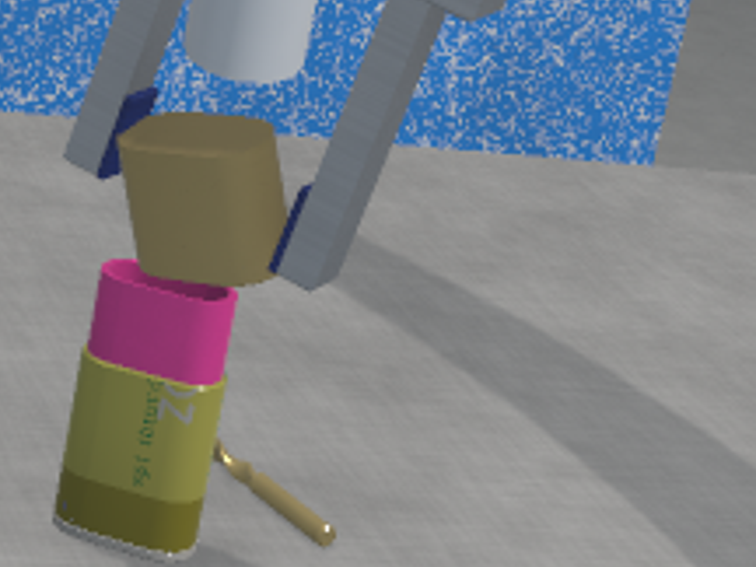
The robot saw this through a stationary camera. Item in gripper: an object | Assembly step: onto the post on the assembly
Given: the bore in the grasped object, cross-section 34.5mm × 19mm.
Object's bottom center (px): (215, 261)
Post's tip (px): (169, 280)
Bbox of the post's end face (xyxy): [101, 258, 238, 303]
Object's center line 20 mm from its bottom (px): (203, 186)
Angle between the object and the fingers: 28 degrees
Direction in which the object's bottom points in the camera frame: [0.20, 0.92, 0.34]
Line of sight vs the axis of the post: 71 degrees
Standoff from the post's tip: 8 mm
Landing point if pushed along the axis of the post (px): (209, 291)
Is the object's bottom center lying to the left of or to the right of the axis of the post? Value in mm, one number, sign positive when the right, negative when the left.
10
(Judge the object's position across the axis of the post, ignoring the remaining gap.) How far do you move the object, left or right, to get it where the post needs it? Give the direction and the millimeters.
10 mm left
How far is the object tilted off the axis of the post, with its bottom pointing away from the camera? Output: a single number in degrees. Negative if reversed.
8
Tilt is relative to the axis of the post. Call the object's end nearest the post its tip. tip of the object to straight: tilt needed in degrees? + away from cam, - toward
-8°
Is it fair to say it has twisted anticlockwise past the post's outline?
No
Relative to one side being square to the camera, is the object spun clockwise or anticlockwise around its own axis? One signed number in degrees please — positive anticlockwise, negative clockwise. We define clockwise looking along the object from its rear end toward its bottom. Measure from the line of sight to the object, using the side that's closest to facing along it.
-35
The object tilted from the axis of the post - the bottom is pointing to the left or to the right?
Right
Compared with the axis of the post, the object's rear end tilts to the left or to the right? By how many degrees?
Left, 18 degrees
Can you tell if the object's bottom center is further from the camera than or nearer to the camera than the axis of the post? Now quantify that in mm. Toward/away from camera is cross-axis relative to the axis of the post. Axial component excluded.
Can't tell exactly from this view: somewhere between 8 mm nearer and 4 mm further. I'd look again from closer, or from another side.
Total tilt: 19 degrees
